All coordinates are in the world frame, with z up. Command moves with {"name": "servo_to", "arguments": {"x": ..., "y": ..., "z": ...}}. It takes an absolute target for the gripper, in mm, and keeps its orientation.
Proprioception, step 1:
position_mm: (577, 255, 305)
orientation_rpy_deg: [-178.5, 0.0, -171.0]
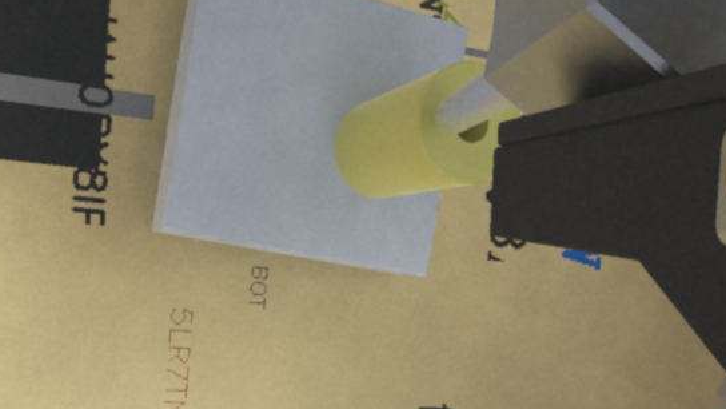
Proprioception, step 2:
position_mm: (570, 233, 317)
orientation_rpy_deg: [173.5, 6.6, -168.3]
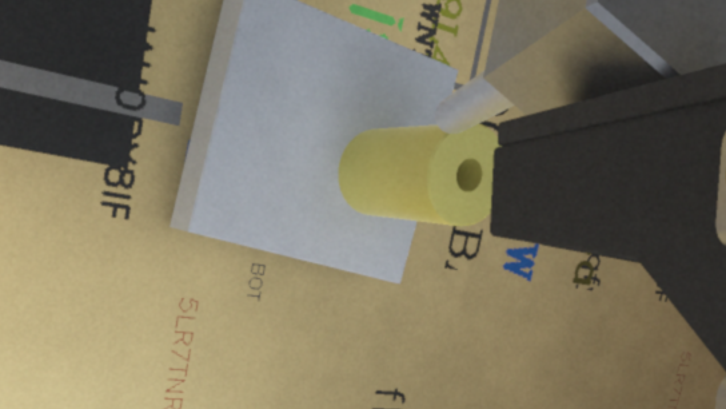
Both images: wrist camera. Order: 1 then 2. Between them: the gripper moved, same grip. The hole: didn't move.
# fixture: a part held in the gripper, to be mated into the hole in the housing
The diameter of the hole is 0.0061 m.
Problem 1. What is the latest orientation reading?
[173.5, 6.6, -168.3]
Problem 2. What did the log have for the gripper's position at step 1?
(577, 255, 305)
